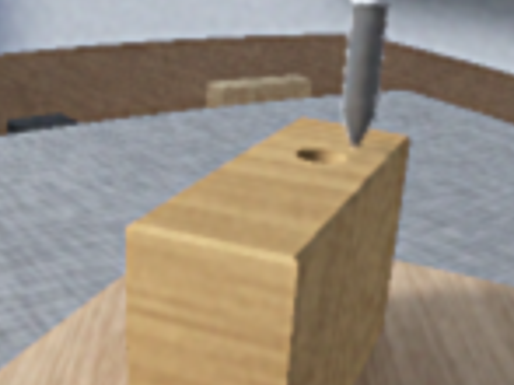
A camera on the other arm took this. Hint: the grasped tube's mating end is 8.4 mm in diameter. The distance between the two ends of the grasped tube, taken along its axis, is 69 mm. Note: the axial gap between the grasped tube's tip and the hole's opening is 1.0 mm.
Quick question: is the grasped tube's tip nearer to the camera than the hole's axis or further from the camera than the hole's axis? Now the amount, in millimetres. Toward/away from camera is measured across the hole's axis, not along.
Hard to tell from this view: probably between 2 mm nearer and 10 mm further. A closer look or another angle would help.
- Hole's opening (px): (321, 155)
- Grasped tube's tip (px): (355, 148)
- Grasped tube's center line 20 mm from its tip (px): (364, 63)
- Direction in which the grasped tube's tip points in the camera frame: [-0.09, 0.90, 0.43]
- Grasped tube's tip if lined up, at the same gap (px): (321, 151)
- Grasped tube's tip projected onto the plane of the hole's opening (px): (354, 152)
